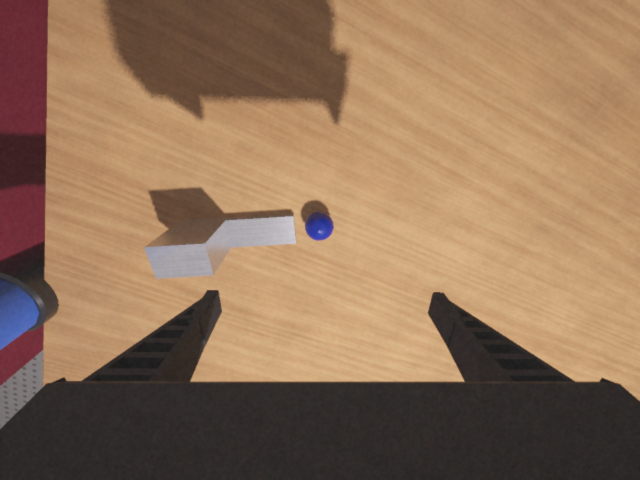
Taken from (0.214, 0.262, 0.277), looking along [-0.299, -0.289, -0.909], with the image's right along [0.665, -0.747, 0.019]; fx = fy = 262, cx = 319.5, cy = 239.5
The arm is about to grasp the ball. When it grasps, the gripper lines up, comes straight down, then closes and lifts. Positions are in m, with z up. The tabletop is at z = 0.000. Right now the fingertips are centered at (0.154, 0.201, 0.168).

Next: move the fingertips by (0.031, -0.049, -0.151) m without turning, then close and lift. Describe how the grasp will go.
A finger hits the ball on the way in.

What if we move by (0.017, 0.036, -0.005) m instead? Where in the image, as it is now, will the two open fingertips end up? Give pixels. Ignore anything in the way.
(176, 231) and (406, 235)

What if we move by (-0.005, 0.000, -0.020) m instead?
(227, 284) and (409, 286)
